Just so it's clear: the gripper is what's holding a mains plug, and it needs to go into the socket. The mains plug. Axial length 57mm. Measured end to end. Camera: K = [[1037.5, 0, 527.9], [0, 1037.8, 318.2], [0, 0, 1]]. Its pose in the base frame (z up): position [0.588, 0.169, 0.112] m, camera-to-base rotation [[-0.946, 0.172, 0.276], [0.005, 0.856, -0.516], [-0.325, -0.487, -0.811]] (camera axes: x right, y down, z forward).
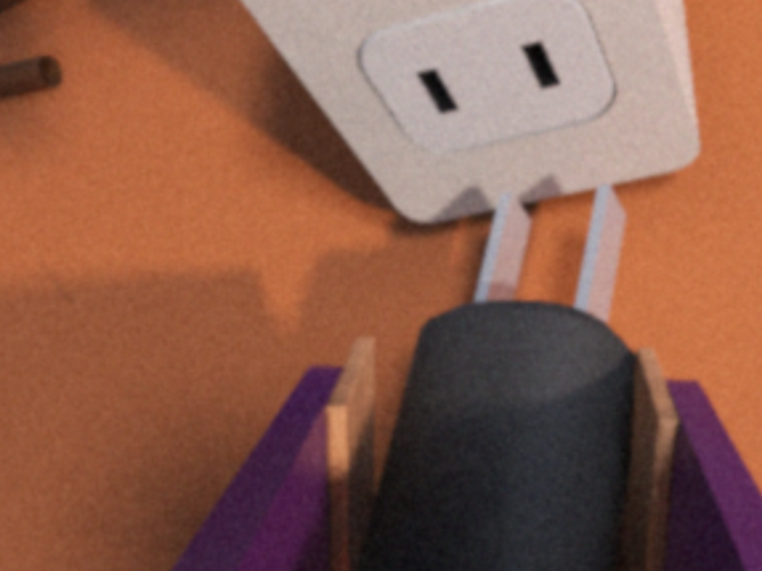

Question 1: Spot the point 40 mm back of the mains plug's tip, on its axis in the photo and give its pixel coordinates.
[497, 516]
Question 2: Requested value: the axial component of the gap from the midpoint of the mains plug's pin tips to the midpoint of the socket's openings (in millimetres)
7.7 mm
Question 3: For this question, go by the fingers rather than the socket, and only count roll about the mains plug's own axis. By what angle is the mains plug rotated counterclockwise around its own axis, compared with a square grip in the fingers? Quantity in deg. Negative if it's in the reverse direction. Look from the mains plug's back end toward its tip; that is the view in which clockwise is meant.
24
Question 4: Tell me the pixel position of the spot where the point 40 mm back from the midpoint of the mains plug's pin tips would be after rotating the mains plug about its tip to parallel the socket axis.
[572, 514]
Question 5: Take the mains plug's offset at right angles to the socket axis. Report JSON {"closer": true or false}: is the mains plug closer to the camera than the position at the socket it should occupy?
{"closer": false}
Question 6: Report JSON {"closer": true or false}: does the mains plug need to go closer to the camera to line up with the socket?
{"closer": true}
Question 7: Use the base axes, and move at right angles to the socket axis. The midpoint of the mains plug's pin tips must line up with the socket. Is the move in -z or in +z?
+z
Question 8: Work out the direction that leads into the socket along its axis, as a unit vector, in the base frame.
[0.00, -1.00, 0.00]
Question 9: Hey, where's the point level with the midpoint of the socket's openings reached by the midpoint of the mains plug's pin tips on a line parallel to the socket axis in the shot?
[562, 152]
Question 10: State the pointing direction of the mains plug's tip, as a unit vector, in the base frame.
[-0.21, -0.98, 0.01]
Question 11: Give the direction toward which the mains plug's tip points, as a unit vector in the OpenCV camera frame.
[0.19, -0.88, 0.44]
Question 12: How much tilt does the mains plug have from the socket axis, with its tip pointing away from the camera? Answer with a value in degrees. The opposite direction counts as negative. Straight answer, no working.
-4
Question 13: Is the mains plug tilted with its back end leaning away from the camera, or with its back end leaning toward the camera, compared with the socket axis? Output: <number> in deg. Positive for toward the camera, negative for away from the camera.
-4
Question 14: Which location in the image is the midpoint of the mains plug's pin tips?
[563, 201]
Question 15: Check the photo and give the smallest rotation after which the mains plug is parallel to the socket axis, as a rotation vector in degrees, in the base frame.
[0, 0, 12]
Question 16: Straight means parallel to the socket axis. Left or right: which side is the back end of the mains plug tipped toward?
Left
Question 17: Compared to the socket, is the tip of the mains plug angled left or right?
Right.
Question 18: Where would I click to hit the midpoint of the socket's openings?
[489, 78]
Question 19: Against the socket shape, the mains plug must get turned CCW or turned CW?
CW
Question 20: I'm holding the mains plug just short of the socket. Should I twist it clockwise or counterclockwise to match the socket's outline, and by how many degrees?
Clockwise, 3 degrees.
